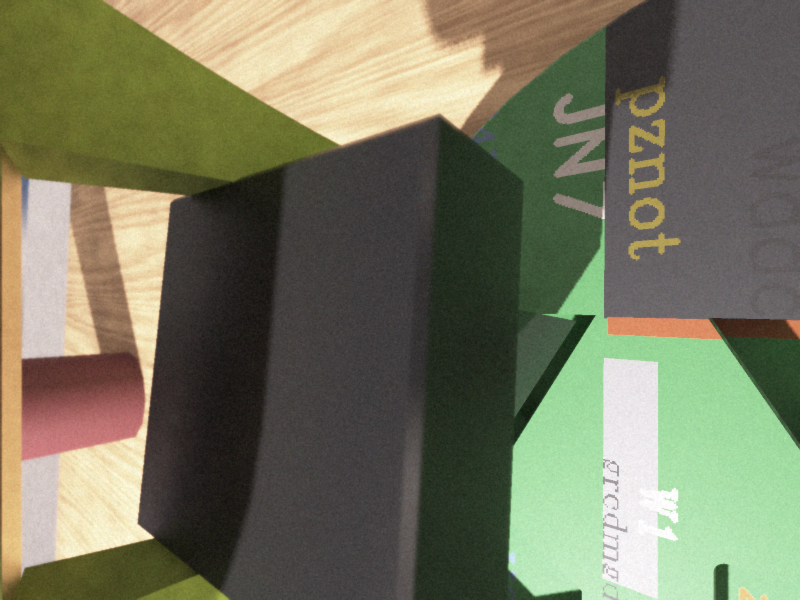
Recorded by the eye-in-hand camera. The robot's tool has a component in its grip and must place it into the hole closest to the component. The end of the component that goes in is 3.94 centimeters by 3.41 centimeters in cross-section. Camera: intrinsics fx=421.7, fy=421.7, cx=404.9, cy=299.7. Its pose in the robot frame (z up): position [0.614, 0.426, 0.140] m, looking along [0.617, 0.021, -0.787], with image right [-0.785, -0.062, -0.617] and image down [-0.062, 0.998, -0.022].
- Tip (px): [494, 363]
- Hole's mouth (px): [512, 358]
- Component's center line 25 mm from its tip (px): [439, 366]
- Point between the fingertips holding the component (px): [432, 348]
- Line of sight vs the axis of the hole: 25°
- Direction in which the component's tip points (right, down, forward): [0.61, 0.10, 0.79]
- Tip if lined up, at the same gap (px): [487, 363]
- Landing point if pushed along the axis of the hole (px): [518, 358]
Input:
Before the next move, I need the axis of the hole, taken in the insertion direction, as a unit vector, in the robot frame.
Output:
[0.00, 0.00, -1.00]
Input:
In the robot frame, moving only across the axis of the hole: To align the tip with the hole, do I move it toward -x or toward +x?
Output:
+x
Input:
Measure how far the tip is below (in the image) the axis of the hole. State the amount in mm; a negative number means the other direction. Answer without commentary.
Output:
0
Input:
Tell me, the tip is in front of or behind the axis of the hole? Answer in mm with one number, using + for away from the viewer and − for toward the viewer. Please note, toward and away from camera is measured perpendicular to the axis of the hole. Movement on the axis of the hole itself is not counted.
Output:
-2
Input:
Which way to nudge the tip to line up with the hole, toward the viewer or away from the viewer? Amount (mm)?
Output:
2 mm away
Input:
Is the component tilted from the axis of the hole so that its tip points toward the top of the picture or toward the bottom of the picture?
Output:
Down
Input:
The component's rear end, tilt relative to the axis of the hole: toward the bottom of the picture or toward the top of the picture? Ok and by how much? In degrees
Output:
4° up
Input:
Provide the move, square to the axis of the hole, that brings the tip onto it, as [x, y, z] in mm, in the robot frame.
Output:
[1.8, 0.2, 0.0]
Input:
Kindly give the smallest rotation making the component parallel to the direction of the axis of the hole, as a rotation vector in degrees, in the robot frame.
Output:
[-4, 0, 0]
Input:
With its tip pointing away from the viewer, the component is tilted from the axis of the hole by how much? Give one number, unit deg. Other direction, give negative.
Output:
1
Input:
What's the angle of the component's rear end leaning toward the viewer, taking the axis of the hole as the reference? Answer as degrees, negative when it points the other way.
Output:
1
